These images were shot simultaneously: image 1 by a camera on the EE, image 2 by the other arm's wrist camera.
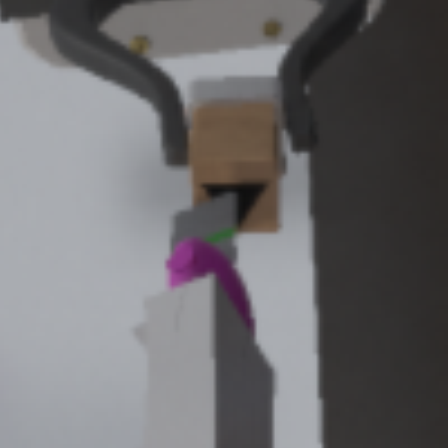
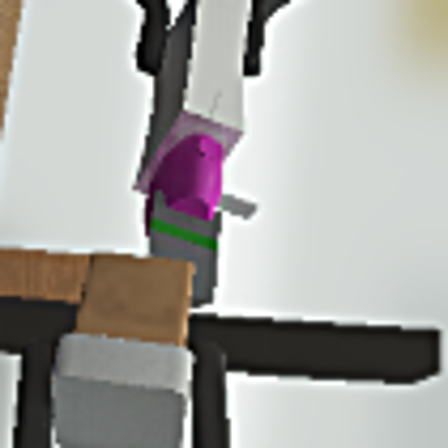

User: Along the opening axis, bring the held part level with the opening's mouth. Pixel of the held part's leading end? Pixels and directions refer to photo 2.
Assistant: (169, 306)
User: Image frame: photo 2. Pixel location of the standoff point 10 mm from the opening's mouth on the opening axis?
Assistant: (149, 242)
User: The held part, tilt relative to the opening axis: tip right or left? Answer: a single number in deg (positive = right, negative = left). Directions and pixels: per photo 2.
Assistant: 1
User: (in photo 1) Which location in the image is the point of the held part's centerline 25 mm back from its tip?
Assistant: (211, 312)
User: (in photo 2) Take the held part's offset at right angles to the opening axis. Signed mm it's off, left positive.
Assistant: -4.7 mm
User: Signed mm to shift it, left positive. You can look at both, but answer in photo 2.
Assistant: 4.7 mm
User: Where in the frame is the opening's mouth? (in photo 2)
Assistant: (141, 290)
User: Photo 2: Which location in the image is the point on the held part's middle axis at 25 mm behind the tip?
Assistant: (184, 185)
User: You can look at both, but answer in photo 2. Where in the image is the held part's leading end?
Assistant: (170, 303)
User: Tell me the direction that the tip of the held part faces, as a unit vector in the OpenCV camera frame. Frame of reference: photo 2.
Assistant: [-0.08, 0.73, -0.68]
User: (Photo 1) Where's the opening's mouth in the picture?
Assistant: (236, 198)
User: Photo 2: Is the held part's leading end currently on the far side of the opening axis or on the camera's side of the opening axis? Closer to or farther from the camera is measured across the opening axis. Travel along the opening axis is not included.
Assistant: Far side
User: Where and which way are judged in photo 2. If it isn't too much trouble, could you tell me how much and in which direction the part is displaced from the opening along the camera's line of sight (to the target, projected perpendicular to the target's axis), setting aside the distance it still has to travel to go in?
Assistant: 2.8 mm away from the camera
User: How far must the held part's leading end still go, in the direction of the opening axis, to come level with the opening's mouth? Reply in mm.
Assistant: 0.7 mm
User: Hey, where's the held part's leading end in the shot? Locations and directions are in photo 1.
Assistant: (211, 216)
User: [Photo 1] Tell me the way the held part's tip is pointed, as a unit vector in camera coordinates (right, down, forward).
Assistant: [-0.07, -0.66, 0.75]
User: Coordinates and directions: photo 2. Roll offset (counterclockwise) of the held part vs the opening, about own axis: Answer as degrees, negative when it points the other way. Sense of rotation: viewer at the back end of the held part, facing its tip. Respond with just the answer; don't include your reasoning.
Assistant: 21
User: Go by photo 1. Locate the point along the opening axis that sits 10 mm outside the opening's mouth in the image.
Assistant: (236, 236)
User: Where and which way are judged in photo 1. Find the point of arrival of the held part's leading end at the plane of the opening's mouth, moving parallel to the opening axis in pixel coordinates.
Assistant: (211, 213)
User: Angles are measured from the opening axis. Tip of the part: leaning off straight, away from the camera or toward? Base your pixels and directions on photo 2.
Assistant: Away
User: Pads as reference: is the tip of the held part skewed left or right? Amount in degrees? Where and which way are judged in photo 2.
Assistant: 1° right
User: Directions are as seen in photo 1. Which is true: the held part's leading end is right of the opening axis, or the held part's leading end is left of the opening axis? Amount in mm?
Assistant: 4.3 mm left
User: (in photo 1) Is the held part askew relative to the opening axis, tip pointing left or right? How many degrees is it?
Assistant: 1° left
